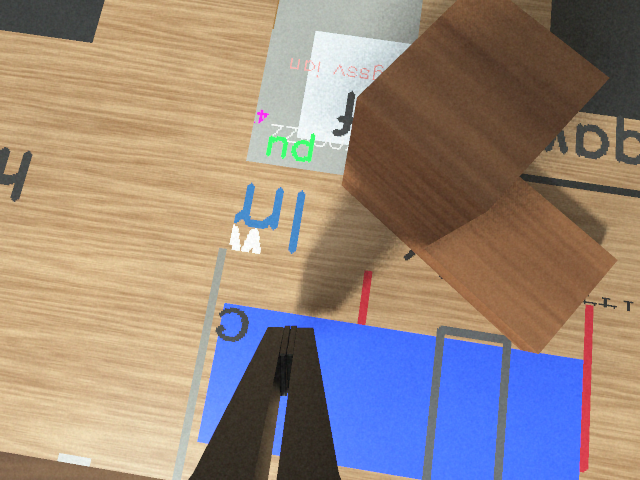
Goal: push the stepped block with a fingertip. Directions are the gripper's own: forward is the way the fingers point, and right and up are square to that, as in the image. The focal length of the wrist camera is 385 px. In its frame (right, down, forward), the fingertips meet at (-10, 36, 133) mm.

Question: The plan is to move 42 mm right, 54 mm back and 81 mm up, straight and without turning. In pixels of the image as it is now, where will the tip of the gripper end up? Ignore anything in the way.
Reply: (530, 59)

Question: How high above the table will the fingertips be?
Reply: 100 mm

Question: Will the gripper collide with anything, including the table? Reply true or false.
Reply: false
